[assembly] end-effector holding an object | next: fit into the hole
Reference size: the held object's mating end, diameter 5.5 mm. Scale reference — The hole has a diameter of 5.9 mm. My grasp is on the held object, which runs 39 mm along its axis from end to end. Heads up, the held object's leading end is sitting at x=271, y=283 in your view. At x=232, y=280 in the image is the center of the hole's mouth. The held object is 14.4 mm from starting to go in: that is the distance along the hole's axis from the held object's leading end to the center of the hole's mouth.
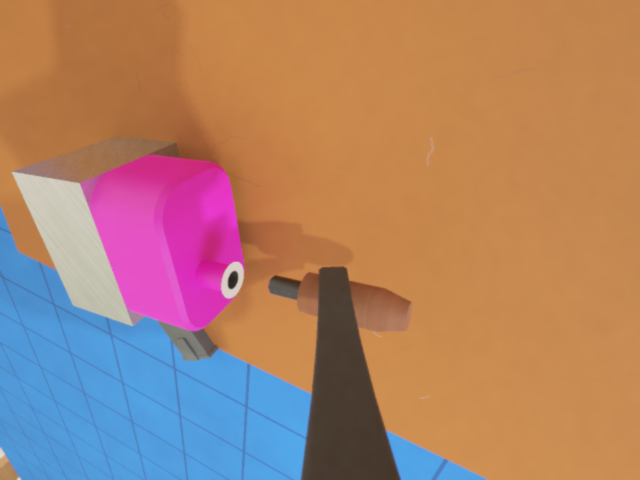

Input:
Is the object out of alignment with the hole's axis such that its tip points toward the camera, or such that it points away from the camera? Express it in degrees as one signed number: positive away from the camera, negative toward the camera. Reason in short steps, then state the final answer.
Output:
If it were straight, the object would be seen about 63° from end-on
It's seen about 63° from end-on
Its back end leans 63 - 63 = 0°
=> 0

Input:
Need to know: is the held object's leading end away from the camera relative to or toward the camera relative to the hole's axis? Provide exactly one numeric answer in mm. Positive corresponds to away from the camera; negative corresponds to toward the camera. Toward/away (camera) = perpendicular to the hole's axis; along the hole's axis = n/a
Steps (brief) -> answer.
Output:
Tip at x=271, y=283, hole at x=232, y=280
Gap along the axis ≈ 14.4 mm
Pushed straight in, it lands at x=229, y=273
Its miss has a component of 4.8 px toward the camera
Scale that way ≈ 1.82 px/mm
Offset = 4.8 / 1.82 = 2.6 mm
=> -2.6

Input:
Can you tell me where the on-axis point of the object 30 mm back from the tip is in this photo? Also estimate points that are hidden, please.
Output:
x=373, y=308

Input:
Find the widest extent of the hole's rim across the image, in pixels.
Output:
19 px

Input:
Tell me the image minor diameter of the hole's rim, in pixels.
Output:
10 px

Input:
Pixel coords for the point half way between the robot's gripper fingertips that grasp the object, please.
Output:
x=333, y=292

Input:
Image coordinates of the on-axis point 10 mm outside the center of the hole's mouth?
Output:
x=261, y=287

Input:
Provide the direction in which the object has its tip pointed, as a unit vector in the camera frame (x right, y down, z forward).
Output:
[-0.91, -0.16, 0.39]

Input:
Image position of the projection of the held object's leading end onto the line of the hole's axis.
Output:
x=274, y=290
